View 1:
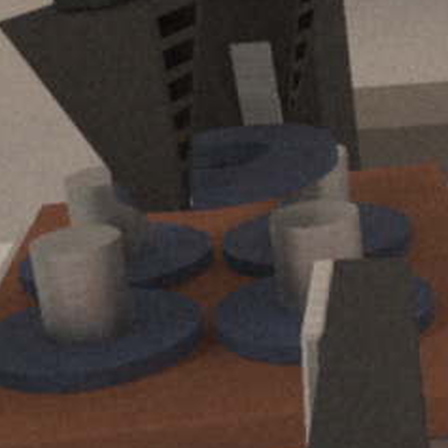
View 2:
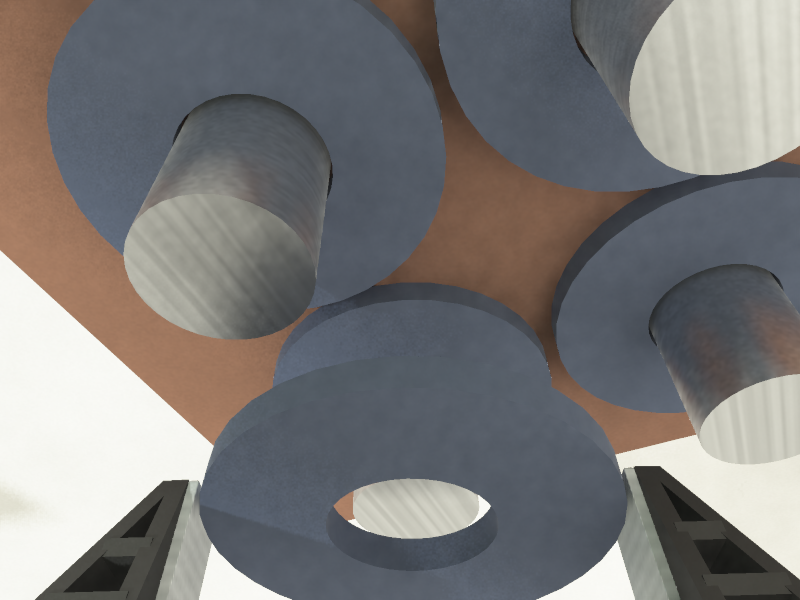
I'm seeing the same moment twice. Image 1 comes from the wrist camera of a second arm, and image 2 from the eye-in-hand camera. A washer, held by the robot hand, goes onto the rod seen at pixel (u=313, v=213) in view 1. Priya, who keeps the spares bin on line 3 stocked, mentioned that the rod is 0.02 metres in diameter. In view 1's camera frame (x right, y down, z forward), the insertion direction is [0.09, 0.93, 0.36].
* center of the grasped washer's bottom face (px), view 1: [227, 174]
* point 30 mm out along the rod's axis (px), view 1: [298, 81]
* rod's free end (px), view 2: [416, 510]
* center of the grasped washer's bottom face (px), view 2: [411, 495]
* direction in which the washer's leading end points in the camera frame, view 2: [0.01, -0.65, 0.76]
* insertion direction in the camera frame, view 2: [-0.02, -0.67, 0.74]
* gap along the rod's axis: 9.1 mm
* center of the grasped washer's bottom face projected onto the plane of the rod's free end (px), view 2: [409, 436]
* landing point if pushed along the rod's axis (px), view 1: [232, 213]

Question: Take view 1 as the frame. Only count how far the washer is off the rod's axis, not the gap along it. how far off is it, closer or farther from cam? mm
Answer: farther, 7.5 mm

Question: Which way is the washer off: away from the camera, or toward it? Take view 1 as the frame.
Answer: away

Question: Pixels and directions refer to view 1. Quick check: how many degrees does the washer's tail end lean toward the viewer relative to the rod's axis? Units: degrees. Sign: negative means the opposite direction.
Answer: 1

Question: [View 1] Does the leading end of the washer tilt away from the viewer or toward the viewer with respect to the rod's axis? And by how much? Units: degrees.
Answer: 1° away
